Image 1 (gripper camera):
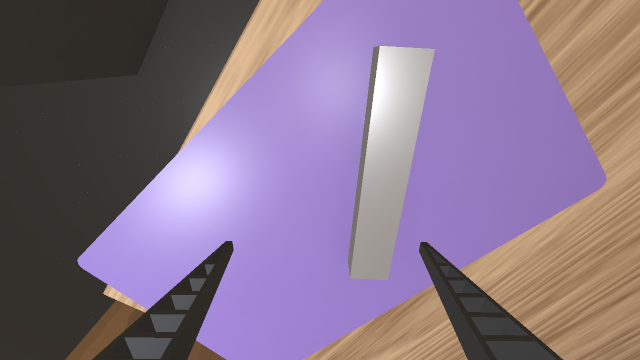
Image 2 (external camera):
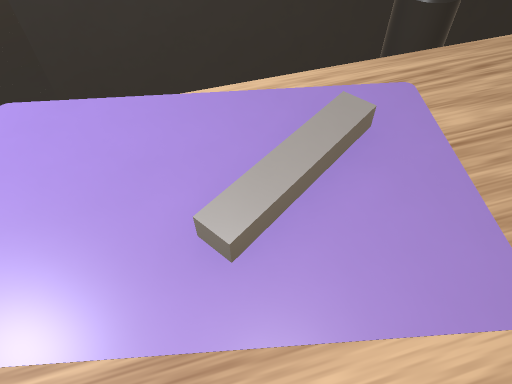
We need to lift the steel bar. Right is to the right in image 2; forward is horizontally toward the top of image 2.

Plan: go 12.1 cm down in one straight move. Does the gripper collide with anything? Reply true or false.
true
